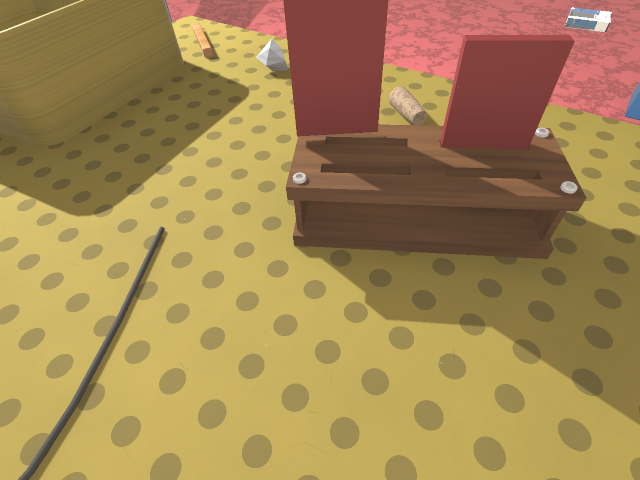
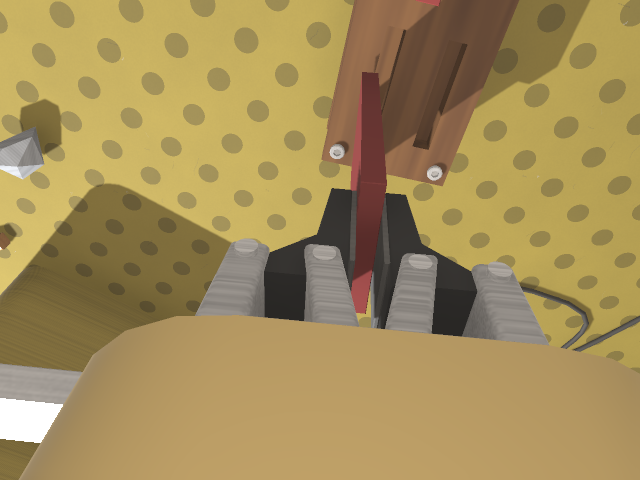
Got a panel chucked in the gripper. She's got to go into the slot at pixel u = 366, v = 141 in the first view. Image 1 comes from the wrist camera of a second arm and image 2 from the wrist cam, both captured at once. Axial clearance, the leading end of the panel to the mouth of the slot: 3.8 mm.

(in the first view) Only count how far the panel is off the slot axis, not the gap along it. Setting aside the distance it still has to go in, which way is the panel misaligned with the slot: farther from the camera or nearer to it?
Farther
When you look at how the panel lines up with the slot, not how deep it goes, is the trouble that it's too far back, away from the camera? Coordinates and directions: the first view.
Yes
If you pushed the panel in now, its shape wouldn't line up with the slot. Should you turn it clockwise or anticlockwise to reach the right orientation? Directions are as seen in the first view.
Turn it clockwise.
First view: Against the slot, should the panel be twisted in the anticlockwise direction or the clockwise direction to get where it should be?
clockwise
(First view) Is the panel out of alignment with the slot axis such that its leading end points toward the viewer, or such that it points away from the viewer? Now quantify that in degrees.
0°
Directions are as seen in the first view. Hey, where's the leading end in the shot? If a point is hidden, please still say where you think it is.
[336, 131]
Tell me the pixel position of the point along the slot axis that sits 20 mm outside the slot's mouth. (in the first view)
[368, 104]
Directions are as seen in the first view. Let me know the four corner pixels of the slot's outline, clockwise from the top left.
[326, 136], [407, 138], [408, 146], [324, 144]
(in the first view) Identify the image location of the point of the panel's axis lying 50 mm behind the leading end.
[335, 21]
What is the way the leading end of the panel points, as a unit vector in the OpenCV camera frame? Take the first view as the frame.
[0.04, 0.66, 0.75]
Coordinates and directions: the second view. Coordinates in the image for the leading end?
[363, 125]
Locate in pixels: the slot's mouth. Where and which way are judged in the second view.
[380, 85]
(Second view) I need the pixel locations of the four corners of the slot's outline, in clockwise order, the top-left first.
[387, 25], [406, 29], [375, 138], [358, 134]
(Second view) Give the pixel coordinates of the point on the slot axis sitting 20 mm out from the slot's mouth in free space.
[382, 104]
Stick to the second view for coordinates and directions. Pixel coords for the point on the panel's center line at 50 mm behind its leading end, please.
[363, 191]
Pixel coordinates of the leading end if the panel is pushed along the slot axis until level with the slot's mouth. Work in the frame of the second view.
[363, 121]
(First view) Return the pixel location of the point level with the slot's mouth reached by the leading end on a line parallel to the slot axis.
[337, 137]
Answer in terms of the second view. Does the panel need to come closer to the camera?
Yes.
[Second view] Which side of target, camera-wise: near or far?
Far.
